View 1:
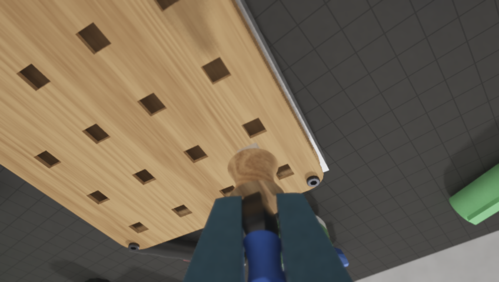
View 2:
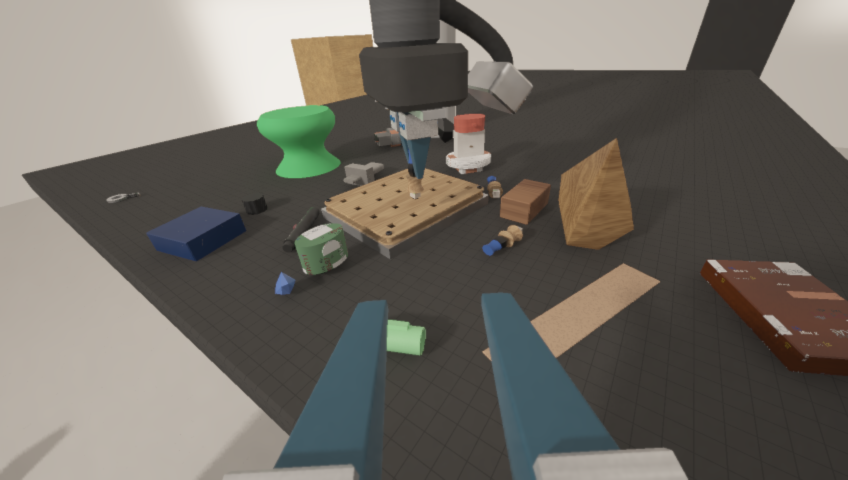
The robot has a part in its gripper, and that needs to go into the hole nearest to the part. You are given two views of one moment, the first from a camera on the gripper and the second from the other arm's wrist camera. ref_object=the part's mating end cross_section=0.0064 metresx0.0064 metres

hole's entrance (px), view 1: [254, 128]
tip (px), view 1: [251, 152]
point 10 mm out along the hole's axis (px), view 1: [255, 146]
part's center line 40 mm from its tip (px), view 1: [266, 279]
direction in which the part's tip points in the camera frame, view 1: [-0.08, -0.61, 0.79]
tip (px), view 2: [415, 196]
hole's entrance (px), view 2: [414, 214]
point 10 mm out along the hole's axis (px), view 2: [413, 204]
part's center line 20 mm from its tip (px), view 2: [414, 175]
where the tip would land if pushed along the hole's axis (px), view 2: [416, 213]
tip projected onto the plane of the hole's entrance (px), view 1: [249, 121]
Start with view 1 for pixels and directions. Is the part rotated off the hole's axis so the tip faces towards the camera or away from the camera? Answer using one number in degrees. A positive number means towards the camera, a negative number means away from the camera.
-1
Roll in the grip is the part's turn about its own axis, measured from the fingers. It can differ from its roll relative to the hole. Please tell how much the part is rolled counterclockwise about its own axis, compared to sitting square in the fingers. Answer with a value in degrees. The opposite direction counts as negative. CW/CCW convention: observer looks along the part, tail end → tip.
23
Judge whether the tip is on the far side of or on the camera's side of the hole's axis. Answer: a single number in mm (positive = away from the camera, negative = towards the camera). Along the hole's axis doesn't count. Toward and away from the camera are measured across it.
-2.9
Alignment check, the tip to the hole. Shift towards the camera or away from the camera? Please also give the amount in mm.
away, 2.9 mm
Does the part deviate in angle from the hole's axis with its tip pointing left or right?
left
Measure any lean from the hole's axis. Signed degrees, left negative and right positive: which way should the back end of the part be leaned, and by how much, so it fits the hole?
-3°
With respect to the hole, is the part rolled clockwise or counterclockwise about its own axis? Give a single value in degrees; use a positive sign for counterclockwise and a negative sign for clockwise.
-2
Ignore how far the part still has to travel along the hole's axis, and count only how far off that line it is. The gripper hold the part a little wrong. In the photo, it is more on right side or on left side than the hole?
Left side
